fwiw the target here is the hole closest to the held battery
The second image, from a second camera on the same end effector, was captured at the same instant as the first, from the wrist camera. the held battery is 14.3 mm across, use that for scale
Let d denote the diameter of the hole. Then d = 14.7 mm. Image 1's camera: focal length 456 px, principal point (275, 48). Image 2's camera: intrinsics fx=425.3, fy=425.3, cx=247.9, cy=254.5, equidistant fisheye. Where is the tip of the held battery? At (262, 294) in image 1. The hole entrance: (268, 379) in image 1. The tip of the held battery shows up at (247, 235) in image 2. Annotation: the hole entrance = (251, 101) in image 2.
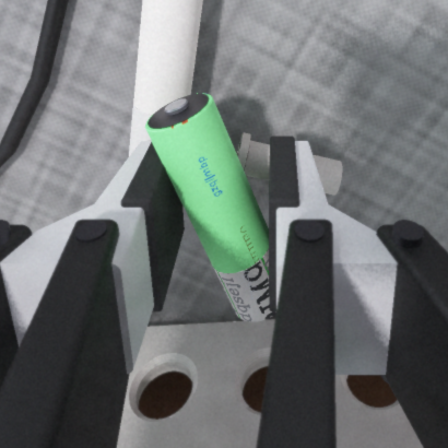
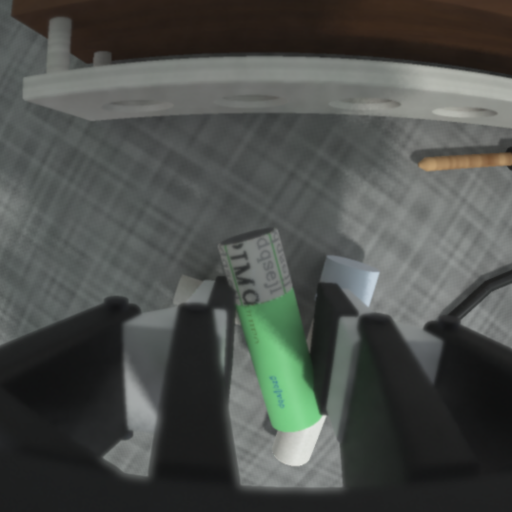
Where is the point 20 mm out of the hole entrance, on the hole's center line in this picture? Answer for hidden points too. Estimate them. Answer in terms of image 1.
(262, 320)
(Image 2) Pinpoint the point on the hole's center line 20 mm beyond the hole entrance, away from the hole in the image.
(251, 185)
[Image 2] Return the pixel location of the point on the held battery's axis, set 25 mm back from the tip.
(274, 333)
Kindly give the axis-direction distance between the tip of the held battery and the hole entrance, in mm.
31.5
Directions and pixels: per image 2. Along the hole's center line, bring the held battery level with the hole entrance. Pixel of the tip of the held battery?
(245, 99)
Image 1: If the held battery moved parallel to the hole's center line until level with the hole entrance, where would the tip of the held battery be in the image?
(273, 392)
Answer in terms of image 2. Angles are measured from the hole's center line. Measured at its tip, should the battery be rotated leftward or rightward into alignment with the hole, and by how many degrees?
Rightward, 14.9°
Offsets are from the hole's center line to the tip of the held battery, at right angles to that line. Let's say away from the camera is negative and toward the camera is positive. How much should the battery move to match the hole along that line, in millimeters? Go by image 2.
-3.4 mm
